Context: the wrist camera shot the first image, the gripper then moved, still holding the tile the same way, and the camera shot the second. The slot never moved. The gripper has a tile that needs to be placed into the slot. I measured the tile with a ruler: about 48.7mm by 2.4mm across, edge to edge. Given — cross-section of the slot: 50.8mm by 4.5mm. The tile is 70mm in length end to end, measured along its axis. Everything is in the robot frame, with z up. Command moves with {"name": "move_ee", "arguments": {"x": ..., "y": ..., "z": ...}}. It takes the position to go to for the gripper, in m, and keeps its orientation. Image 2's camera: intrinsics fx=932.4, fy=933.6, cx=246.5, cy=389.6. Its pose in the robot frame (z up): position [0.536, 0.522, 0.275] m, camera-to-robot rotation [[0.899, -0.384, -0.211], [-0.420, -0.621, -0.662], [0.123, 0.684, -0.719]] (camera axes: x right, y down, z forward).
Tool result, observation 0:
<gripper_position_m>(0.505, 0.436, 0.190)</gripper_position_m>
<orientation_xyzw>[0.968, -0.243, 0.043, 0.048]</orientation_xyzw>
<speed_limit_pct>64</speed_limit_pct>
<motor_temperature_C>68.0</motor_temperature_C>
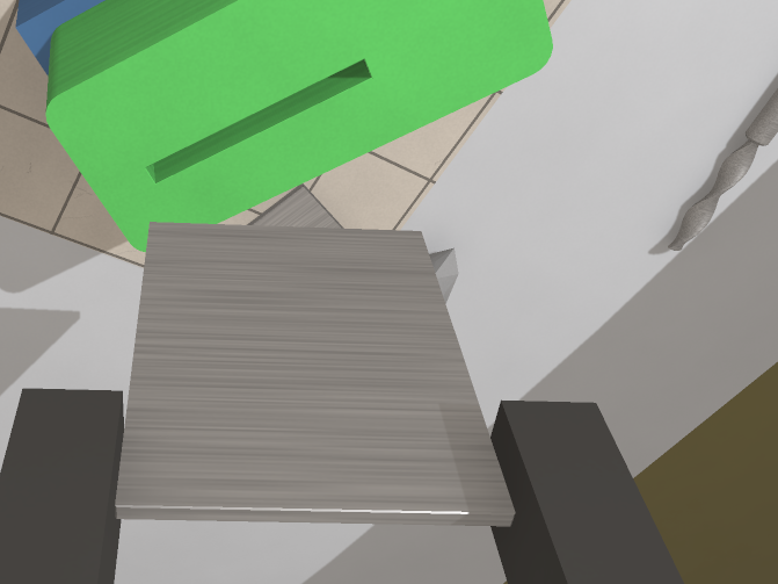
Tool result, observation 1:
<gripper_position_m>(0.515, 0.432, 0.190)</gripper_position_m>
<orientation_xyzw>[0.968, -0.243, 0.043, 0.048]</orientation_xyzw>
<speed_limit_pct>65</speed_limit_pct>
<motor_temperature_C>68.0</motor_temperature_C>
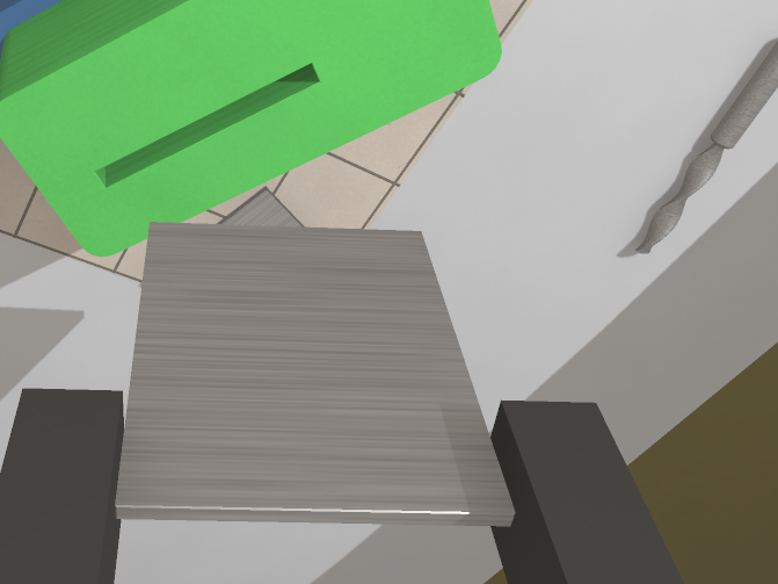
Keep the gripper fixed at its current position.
{"name": "move_ee", "arguments": {"x": 0.515, "y": 0.432, "z": 0.190}}
